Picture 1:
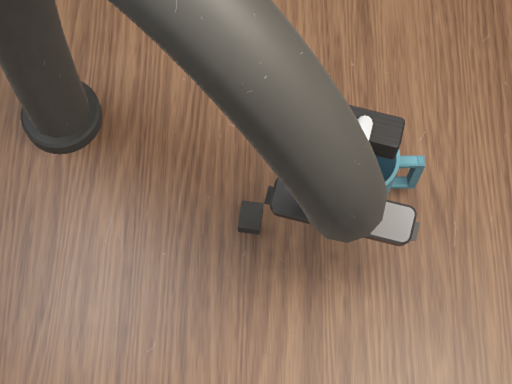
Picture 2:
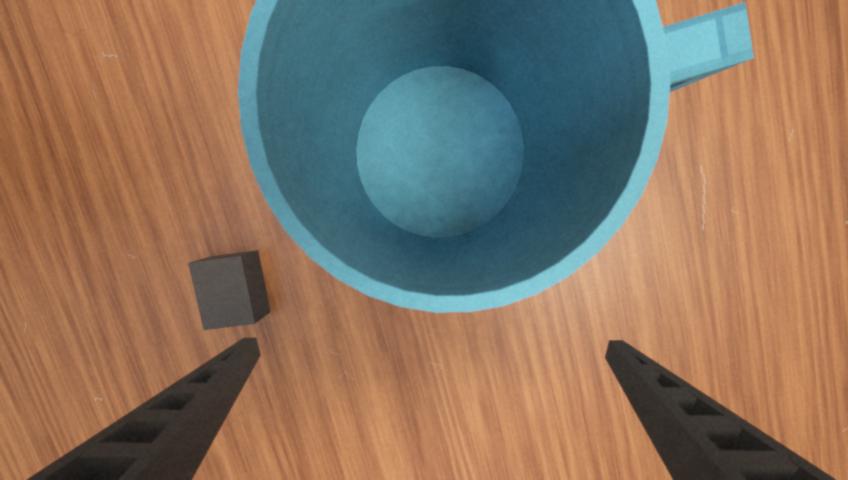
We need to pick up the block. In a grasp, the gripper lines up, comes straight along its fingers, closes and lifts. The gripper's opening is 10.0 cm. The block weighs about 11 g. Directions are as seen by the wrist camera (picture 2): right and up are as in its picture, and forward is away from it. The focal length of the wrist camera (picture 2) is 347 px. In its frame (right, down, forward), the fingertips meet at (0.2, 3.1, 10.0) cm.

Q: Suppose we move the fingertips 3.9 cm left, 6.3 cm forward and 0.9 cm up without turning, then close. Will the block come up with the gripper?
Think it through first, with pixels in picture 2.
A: Open fingertips: (240, 286) and (452, 287)
Their height above the table: 0.6 cm
Way in: a finger hits the block at (224, 304).
Answer: No

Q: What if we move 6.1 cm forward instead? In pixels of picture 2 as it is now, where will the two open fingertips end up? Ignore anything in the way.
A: (320, 306) and (537, 307)

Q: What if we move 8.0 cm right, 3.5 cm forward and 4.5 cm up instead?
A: (506, 205) and (767, 204)

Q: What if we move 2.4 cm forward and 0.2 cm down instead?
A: (291, 331) and (571, 333)

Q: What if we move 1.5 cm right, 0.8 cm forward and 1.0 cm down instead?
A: (319, 370) and (641, 373)

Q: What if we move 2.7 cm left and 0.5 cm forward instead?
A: (176, 341) and (506, 343)

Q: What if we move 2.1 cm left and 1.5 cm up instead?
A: (187, 294) and (533, 295)

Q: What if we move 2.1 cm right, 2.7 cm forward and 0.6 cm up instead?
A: (350, 308) and (624, 309)

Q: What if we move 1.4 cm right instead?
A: (306, 346) and (655, 348)
